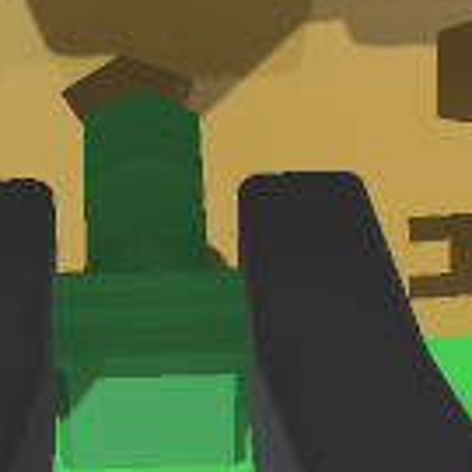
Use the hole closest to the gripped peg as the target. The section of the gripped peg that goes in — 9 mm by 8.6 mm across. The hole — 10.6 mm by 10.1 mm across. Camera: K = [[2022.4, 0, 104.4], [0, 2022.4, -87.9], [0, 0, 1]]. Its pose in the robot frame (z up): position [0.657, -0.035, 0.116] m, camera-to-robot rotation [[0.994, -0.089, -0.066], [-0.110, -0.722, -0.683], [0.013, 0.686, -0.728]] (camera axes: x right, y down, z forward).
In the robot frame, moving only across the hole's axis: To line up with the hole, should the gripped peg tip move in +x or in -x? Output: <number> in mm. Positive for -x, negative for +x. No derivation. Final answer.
1
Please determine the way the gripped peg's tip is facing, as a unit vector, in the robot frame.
[0.00, 0.00, -1.00]
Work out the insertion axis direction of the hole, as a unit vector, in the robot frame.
[0.00, 0.00, -1.00]
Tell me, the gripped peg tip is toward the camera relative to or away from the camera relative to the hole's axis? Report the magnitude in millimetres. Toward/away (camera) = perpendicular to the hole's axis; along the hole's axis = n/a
Away, 1 mm
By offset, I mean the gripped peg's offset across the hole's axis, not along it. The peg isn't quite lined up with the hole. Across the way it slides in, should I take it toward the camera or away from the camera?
toward
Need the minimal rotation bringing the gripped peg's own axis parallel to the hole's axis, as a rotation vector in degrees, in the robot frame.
[0, 0, 0]
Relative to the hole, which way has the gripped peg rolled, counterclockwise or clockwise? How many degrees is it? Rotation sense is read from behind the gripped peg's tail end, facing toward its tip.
Clockwise, 5°
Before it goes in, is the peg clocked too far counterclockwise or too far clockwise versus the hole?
clockwise
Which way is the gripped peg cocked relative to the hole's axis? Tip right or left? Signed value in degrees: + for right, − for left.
0
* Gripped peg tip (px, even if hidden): [141, 121]
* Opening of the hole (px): [129, 101]
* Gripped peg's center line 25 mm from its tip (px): [151, 392]
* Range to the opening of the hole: 16.1 cm
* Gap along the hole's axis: 1 mm
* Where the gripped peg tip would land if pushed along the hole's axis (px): [141, 111]
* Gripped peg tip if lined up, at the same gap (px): [129, 111]
